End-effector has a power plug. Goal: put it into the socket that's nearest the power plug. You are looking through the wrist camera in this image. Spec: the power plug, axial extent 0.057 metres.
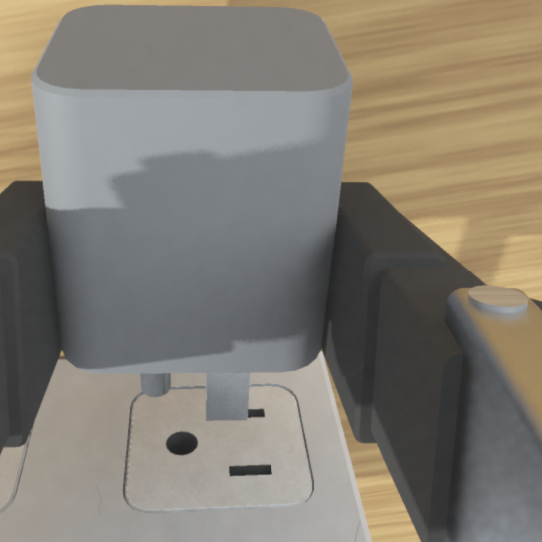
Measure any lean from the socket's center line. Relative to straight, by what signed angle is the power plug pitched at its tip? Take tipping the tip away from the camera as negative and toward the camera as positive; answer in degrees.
-4°
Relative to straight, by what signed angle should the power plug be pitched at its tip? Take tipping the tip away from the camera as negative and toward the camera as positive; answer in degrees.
+4°
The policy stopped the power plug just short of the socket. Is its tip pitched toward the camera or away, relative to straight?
Its tip is pitched away from the camera.
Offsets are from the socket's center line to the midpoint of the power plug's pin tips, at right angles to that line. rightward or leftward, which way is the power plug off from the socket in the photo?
leftward
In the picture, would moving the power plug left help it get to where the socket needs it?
No
